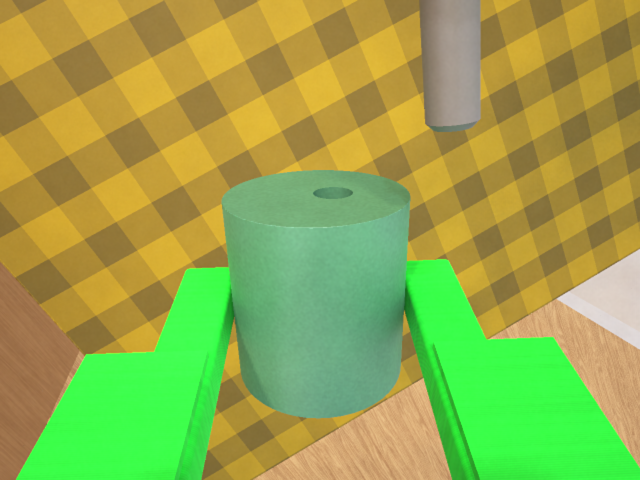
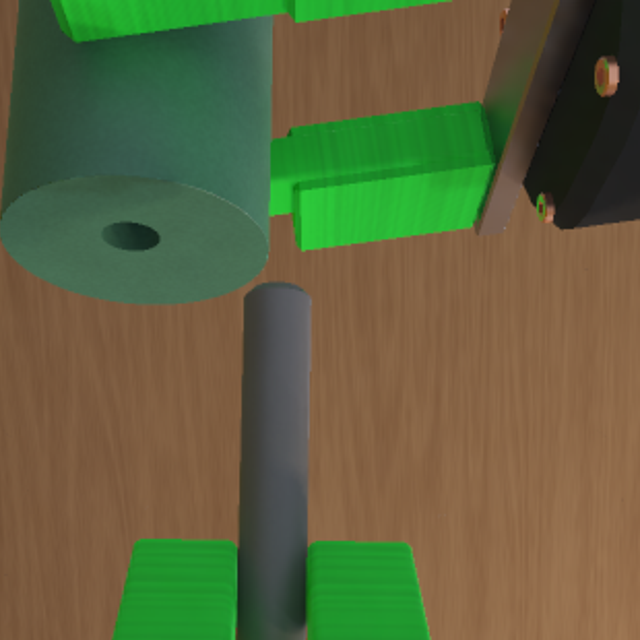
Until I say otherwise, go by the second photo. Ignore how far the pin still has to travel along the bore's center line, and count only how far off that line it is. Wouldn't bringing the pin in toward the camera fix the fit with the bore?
No
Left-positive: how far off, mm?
-20 mm
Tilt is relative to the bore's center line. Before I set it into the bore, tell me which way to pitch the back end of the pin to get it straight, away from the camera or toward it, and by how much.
Toward the camera by 6.6°
